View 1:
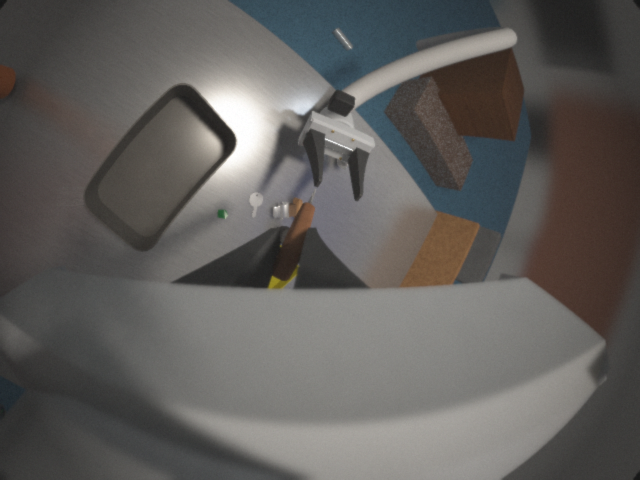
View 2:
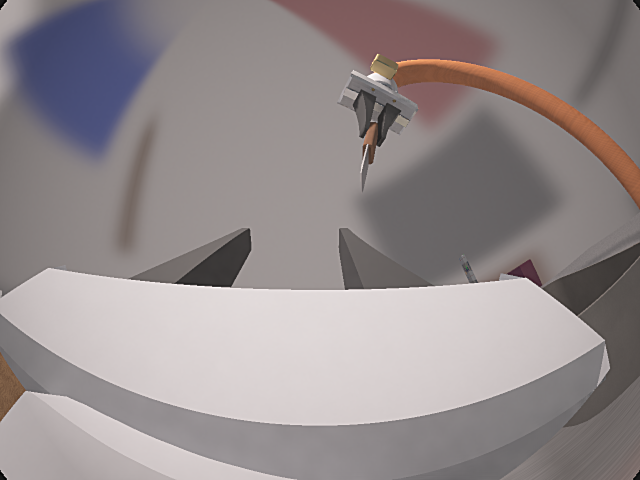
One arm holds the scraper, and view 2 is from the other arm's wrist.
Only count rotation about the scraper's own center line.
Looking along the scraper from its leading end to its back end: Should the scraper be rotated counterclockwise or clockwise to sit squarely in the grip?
Clockwise
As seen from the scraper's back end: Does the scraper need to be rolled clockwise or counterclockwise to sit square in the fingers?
Counterclockwise
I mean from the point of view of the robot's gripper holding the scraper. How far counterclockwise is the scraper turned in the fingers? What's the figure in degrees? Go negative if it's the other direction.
-28.9
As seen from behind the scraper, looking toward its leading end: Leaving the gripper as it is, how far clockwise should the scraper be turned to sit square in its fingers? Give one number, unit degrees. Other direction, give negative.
-28.9
